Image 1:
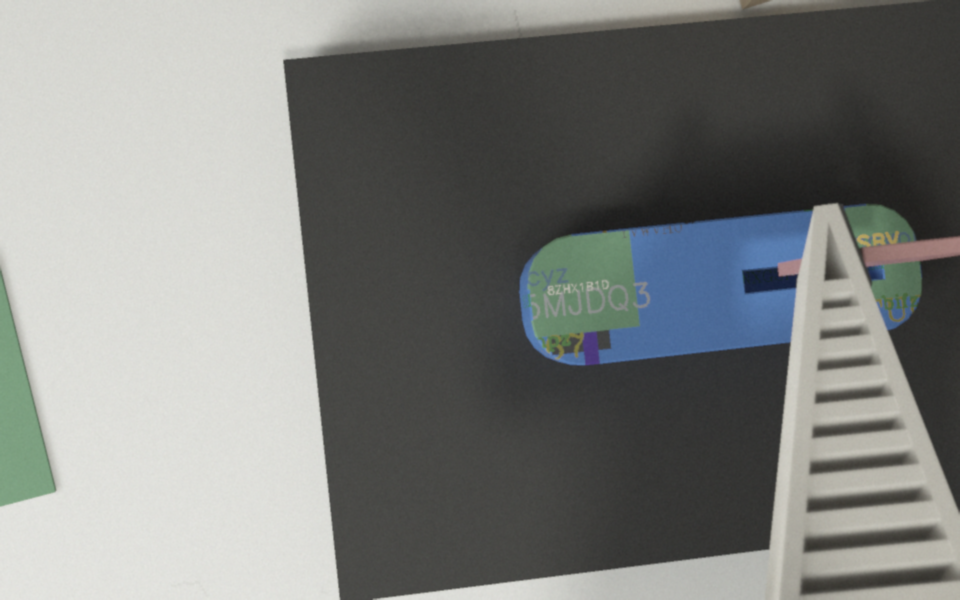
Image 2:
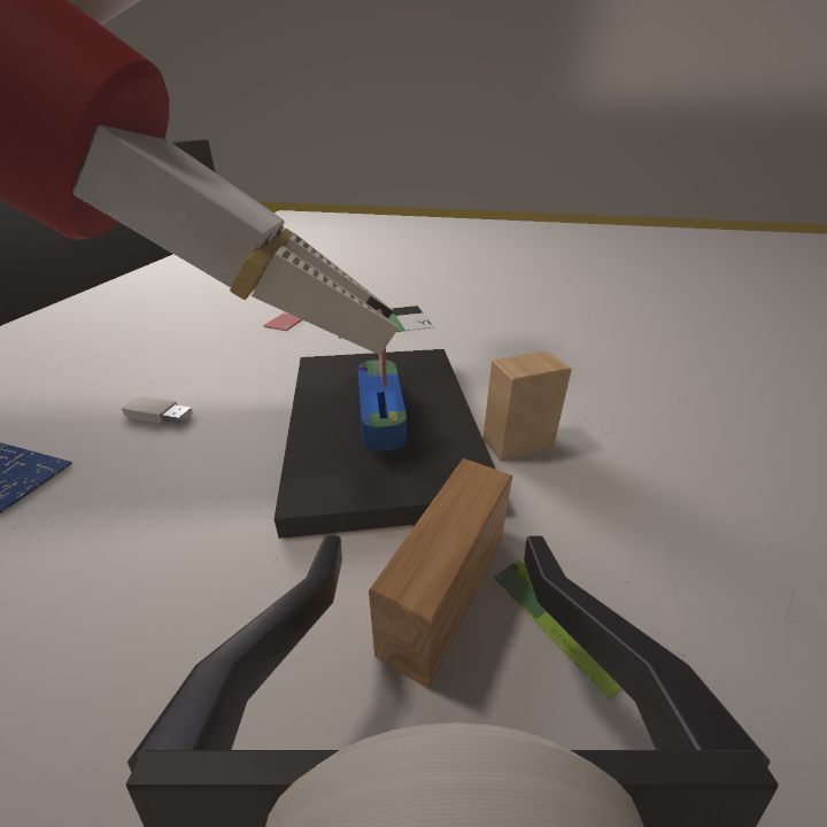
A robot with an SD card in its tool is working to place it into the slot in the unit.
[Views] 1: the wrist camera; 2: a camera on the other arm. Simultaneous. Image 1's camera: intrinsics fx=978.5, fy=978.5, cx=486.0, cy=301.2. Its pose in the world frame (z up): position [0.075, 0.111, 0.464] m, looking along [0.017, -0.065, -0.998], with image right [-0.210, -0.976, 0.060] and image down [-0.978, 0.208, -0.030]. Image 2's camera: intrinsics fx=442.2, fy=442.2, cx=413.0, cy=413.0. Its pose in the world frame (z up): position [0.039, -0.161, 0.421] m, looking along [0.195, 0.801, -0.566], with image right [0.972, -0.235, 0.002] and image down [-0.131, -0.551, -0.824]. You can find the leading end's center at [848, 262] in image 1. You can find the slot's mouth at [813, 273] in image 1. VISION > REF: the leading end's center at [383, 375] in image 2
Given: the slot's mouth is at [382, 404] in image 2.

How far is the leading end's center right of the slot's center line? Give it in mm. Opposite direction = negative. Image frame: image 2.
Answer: +1.0
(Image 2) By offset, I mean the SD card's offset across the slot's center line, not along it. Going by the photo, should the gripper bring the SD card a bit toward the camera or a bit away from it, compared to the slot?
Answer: A bit toward the camera, 1.2 mm.
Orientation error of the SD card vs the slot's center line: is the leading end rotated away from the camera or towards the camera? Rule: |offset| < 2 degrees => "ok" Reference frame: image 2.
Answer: ok
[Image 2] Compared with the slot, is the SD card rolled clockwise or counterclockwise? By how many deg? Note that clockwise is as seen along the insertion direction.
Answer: 0.0 degrees
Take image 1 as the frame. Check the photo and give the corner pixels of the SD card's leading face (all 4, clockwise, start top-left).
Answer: [777, 263], [917, 248], [918, 260], [778, 275]
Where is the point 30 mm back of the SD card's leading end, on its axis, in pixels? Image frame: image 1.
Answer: [942, 246]
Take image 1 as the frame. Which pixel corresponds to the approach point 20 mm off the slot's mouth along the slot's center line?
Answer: [861, 266]
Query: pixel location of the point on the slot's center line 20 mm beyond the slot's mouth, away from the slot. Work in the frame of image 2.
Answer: [381, 372]
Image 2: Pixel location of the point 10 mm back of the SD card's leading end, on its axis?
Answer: [382, 358]
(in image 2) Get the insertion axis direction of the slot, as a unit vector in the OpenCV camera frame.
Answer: [0.00, 0.82, 0.57]
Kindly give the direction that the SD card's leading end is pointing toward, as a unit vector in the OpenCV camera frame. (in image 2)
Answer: [0.00, 0.82, 0.57]
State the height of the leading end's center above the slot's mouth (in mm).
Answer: 17.7 mm
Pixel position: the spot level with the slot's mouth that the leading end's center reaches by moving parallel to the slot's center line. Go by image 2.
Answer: [384, 403]
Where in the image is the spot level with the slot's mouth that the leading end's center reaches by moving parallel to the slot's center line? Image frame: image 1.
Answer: [807, 268]
